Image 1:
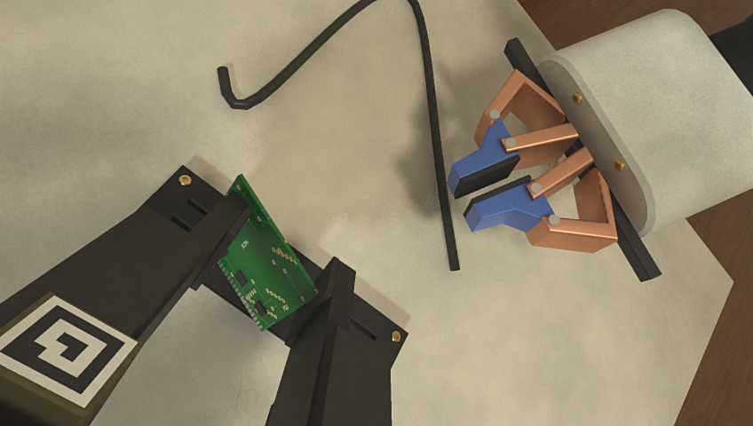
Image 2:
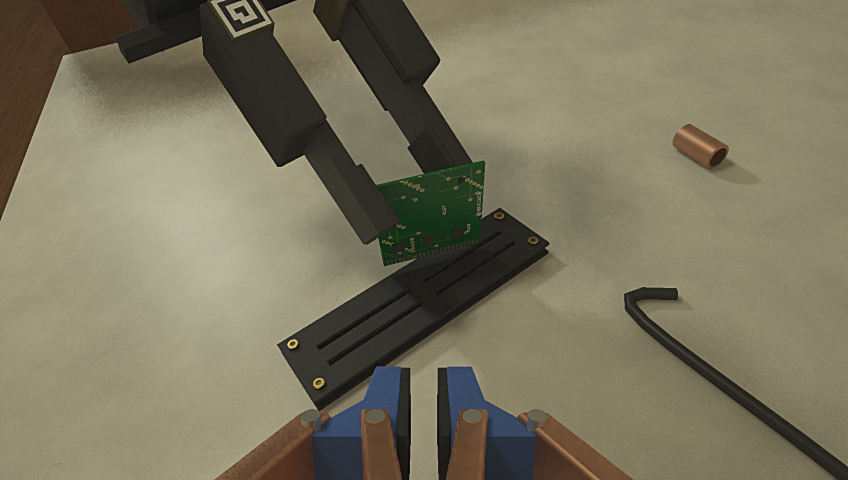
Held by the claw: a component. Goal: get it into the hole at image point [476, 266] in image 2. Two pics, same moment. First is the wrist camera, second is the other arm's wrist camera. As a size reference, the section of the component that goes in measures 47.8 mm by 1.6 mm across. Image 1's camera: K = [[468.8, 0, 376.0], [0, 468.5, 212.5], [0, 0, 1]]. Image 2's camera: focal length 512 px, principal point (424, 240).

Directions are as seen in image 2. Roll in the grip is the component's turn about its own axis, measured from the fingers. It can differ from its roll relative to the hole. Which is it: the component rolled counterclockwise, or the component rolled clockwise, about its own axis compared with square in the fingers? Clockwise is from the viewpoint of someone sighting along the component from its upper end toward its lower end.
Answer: Clockwise
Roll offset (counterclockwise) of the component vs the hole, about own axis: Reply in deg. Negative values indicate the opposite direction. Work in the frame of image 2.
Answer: -22
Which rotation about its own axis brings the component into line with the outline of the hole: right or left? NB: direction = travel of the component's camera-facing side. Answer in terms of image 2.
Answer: Right
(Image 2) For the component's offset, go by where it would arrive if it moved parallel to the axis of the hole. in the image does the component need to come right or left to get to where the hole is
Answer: right
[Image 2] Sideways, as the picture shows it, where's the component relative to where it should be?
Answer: Too far left
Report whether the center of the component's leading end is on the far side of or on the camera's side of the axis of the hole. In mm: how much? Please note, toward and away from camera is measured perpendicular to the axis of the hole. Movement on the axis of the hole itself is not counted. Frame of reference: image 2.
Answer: 8.4 mm to the far side
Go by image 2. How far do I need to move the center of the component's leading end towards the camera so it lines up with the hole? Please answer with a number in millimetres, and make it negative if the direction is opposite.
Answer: +8.4
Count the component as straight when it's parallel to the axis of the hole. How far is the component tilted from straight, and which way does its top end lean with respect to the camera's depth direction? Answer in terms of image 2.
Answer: 8 degrees, top end toward the camera
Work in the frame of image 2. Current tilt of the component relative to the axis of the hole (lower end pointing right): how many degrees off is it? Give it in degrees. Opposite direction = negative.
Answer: -3
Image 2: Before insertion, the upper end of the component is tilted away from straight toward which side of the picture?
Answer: Right
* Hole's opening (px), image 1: (234, 234)
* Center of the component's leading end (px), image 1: (231, 282)
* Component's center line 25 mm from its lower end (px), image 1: (251, 262)
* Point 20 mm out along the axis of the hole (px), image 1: (243, 220)
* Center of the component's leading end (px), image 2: (432, 253)
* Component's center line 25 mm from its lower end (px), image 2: (430, 220)
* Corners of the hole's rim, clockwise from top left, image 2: (434, 291), (512, 240), (515, 242), (437, 294)
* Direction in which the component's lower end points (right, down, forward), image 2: [0.05, 0.60, 0.80]
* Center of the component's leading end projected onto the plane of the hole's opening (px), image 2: (432, 257)
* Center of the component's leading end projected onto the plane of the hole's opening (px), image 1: (230, 284)
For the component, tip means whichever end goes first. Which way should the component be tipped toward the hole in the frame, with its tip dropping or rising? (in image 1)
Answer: rising
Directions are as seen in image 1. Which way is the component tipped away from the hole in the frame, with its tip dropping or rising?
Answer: dropping
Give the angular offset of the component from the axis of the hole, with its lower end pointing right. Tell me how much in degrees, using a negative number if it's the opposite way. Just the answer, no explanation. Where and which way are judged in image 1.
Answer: -6
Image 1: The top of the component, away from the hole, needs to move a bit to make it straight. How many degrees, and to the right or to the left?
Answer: 6° to the left
